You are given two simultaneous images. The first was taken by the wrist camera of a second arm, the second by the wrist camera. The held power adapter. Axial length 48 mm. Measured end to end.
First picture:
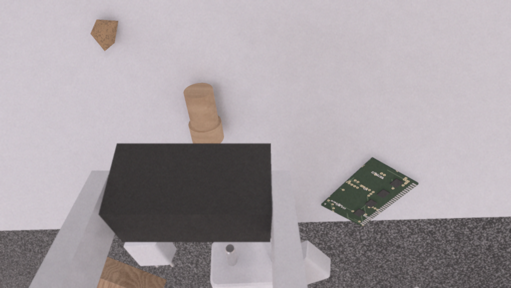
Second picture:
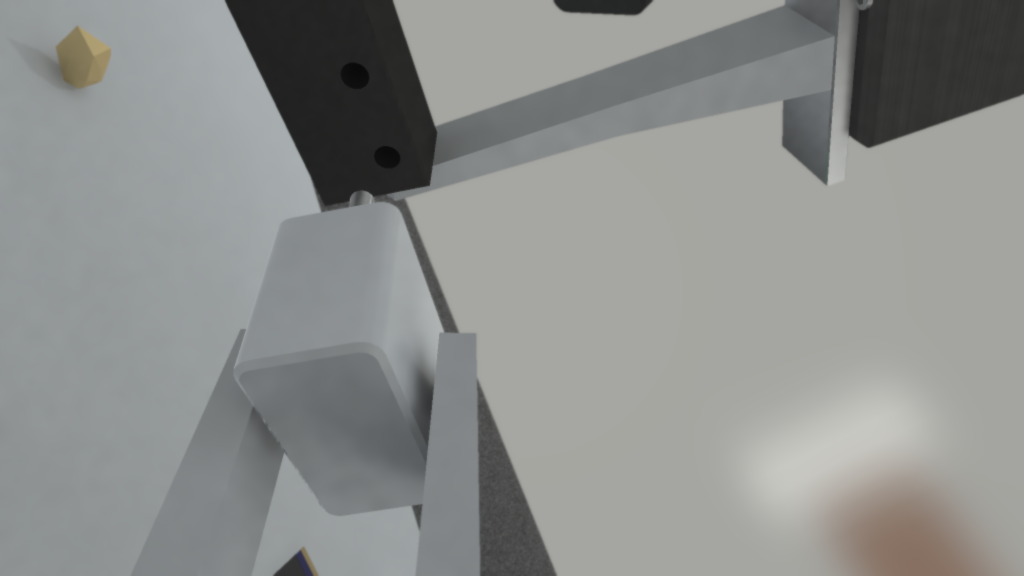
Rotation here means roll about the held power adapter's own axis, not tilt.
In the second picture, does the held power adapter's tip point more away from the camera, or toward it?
Away
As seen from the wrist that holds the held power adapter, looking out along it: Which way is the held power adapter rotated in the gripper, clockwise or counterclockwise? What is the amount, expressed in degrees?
12° counterclockwise
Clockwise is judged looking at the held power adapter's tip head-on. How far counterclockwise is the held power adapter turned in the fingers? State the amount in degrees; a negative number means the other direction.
-12
